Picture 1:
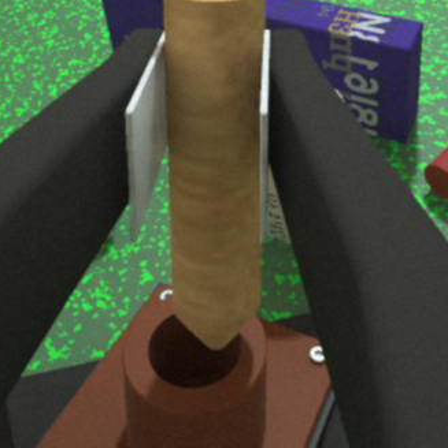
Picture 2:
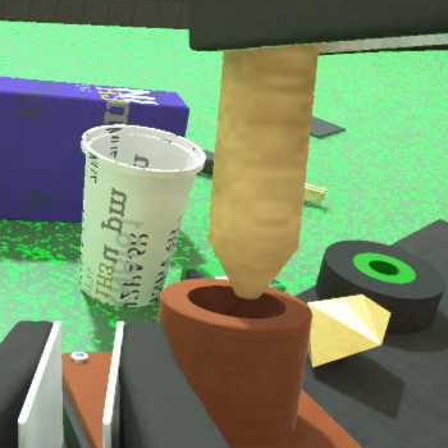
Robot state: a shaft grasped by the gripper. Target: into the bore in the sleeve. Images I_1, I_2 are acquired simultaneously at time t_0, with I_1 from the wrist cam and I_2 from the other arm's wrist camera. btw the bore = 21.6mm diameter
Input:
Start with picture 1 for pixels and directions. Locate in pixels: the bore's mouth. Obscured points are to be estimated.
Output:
(195, 345)
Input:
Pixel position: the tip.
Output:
(216, 340)
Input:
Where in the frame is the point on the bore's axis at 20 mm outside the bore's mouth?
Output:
(193, 278)
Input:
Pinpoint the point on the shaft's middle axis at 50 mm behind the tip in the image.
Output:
(215, 152)
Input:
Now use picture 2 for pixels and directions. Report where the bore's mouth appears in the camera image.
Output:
(236, 301)
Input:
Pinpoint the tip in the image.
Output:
(248, 295)
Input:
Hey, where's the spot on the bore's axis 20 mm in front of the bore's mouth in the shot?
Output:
(248, 211)
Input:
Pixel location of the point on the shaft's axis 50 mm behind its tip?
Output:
(269, 66)
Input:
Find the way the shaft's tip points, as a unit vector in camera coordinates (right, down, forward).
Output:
[-0.07, 0.98, 0.19]
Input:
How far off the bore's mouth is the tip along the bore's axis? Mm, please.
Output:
0.3 mm
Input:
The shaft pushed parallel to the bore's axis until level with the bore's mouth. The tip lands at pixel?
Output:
(247, 296)
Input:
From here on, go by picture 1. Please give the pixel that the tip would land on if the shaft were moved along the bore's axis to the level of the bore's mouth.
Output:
(216, 341)
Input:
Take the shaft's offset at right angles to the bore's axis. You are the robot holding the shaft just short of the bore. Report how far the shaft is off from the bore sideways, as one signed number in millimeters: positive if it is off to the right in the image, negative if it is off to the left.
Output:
+4.9 mm
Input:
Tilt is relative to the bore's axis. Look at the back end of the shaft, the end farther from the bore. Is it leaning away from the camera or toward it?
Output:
Away
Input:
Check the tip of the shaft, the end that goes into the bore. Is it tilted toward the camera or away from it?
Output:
Toward the camera
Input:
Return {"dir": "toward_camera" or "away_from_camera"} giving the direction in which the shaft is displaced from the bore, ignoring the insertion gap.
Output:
{"dir": "away_from_camera"}
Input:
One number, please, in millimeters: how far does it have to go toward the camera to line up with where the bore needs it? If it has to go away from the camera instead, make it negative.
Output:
+0.8 mm
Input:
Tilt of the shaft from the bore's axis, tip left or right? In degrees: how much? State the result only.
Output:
0°
